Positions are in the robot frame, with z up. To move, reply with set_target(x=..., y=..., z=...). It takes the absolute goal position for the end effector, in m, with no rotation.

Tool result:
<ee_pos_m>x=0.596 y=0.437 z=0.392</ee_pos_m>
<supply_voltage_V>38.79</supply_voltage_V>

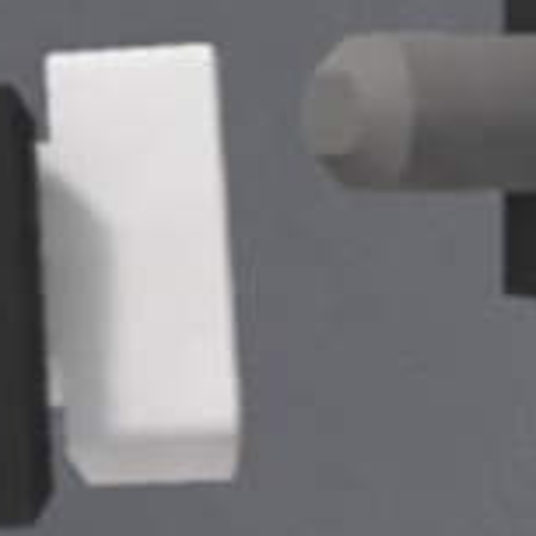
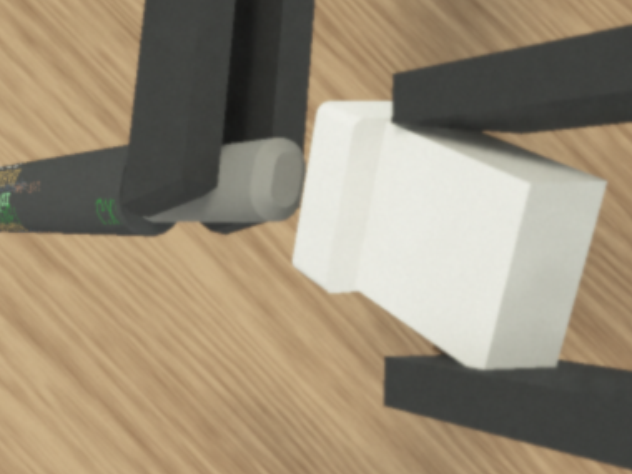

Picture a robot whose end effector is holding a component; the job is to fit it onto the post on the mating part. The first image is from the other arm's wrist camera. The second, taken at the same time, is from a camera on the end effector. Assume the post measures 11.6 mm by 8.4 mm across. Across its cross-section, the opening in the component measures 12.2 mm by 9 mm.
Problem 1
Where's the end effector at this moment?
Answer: x=0.596 y=0.437 z=0.392
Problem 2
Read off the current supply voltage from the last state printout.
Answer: 38.79 V
